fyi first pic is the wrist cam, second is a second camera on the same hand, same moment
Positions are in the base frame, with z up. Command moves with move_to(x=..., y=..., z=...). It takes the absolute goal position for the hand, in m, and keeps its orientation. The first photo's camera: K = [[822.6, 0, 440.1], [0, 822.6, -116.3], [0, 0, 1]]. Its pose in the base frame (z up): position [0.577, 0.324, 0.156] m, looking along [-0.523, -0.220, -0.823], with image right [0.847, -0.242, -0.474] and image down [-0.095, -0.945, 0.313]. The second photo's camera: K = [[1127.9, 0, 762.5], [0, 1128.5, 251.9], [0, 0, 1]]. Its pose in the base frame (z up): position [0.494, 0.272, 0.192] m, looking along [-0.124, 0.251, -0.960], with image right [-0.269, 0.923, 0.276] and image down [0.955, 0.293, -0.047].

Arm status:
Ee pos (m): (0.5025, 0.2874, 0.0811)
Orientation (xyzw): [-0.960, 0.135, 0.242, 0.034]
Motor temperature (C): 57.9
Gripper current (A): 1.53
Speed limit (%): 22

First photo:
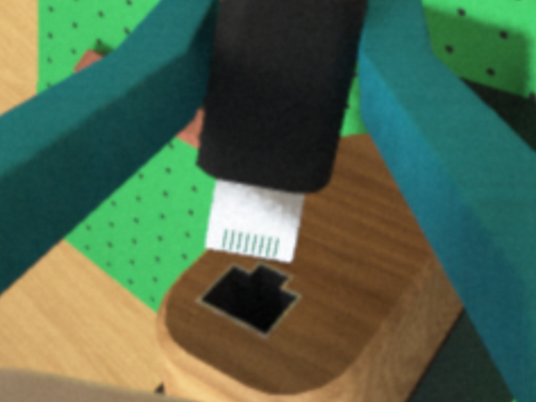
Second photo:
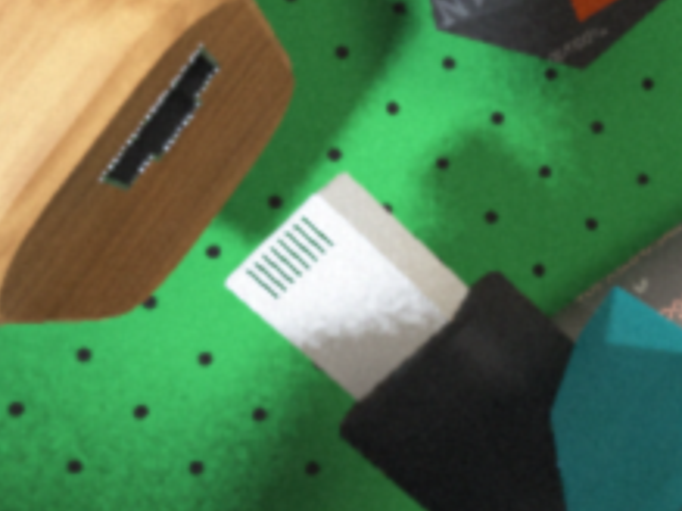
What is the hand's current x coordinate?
0.5025

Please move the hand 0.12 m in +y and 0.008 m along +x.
move_to(x=0.5105, y=0.4074, z=0.0811)
